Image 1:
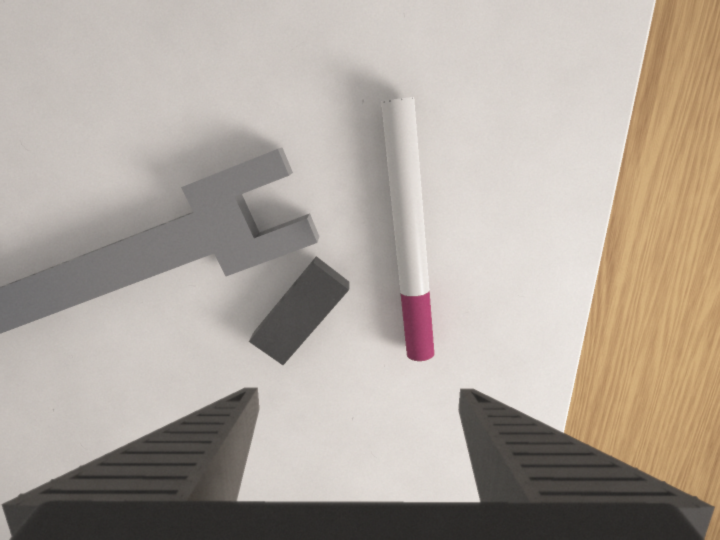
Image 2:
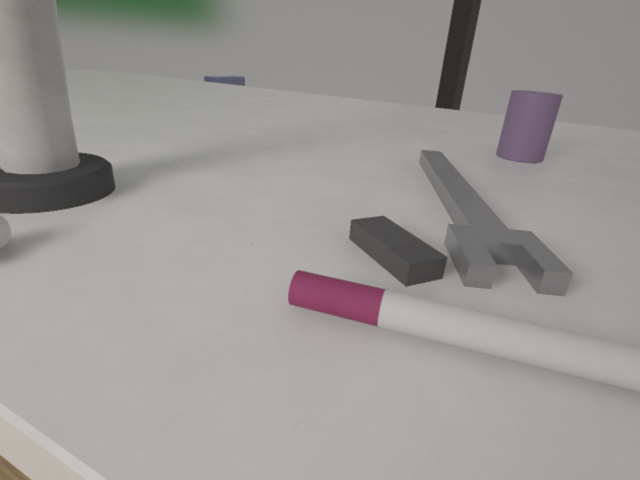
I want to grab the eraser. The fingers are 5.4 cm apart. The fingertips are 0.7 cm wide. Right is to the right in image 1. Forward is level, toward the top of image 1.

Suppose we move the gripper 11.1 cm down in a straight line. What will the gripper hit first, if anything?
Nothing
